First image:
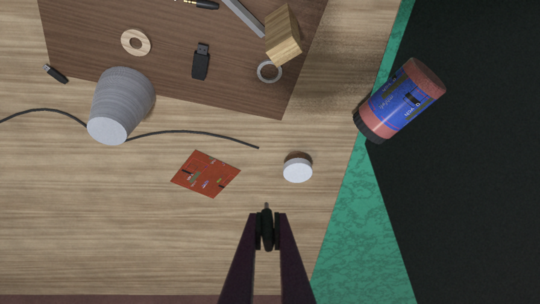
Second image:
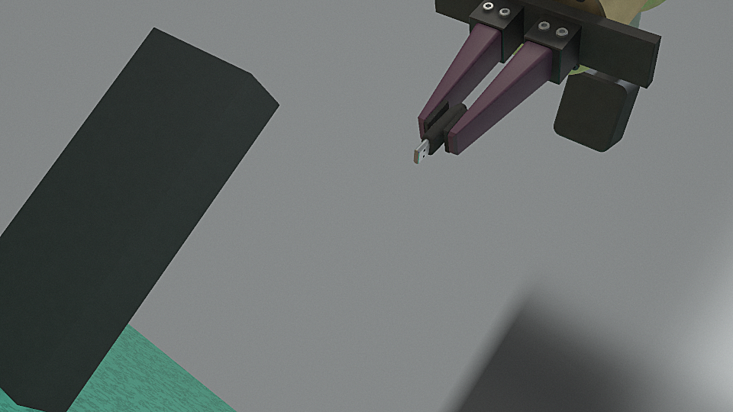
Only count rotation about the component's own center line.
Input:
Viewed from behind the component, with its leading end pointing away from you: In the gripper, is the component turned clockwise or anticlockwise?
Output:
Anticlockwise
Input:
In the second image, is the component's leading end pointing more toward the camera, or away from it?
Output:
Toward
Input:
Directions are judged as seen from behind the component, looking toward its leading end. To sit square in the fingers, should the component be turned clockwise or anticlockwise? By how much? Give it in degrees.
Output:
Clockwise, 9°
